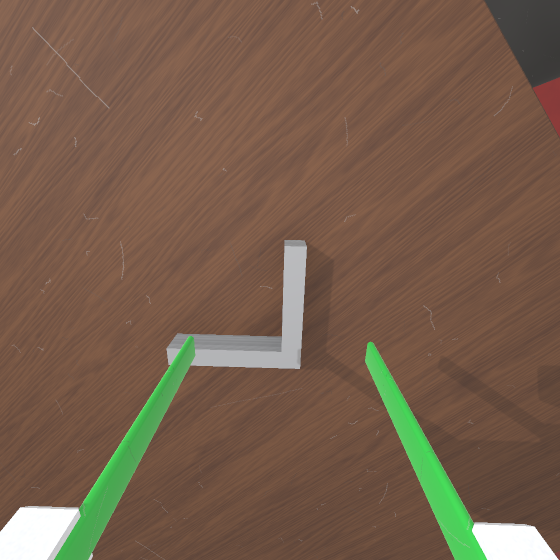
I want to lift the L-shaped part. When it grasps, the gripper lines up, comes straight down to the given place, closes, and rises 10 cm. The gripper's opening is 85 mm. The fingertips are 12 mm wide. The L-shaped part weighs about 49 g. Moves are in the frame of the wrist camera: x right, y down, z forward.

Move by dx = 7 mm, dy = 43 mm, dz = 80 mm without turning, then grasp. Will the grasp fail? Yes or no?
Yes

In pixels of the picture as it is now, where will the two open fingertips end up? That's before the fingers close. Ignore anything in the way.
(235, 376) and (343, 379)

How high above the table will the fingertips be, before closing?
15 mm

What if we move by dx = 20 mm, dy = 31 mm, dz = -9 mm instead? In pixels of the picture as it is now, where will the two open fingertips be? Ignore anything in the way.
(232, 418) and (414, 424)

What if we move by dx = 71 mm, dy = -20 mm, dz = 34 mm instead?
(325, 301) and (463, 305)
